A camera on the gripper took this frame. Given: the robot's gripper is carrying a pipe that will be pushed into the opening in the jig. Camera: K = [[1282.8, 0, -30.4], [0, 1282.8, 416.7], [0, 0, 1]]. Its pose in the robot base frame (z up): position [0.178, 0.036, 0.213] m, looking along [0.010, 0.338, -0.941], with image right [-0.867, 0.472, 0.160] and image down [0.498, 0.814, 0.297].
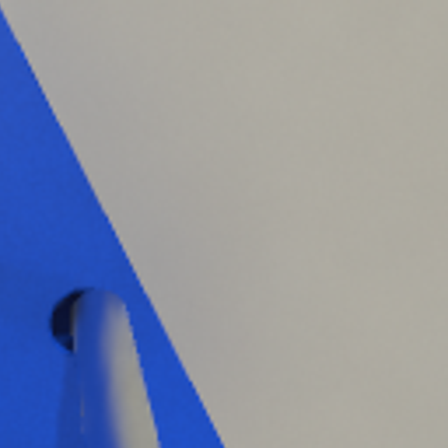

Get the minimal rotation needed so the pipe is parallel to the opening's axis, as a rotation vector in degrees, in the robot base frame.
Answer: [-1, -12, 0]

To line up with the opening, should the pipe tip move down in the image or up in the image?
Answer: down

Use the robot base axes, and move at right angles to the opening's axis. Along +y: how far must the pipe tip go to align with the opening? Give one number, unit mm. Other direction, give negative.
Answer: 0

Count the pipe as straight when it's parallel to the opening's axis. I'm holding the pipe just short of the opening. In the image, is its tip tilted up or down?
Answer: Up

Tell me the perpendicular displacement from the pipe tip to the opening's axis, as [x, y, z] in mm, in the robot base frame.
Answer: [2.6, 0.0, 0.0]

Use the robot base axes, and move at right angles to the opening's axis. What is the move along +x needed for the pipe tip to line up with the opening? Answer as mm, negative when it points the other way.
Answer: +3

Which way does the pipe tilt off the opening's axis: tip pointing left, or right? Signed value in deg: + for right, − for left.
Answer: +11
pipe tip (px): (98,316)
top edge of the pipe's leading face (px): (99,289)
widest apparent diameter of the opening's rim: 62 px
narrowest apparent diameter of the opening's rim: 58 px
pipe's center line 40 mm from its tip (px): (116,418)
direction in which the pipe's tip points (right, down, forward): [0.04, -0.38, 0.92]
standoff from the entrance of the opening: 1 mm
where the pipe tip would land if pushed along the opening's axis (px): (97,314)
